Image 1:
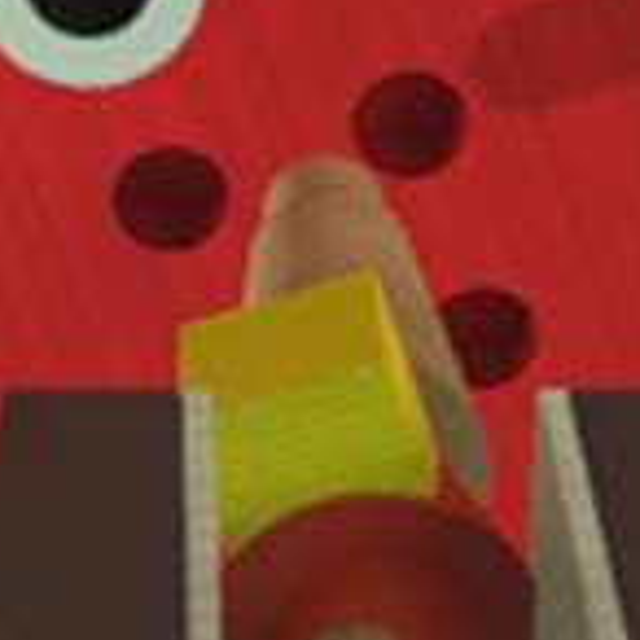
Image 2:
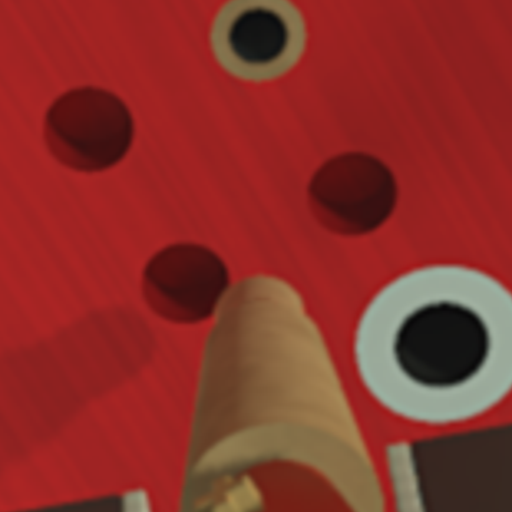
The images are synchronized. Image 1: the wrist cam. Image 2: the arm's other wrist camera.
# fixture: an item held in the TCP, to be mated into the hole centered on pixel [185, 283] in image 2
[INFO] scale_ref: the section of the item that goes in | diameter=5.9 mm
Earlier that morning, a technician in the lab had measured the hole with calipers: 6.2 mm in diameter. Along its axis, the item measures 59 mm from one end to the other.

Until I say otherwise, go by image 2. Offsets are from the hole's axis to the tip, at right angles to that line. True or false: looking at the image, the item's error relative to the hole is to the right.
True
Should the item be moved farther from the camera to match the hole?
Yes
